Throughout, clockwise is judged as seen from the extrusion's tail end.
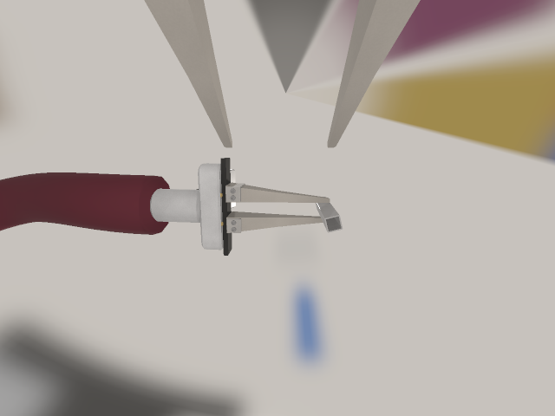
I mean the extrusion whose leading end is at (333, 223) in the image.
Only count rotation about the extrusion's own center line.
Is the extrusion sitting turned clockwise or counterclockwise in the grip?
clockwise
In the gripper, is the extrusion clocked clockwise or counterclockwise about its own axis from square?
clockwise
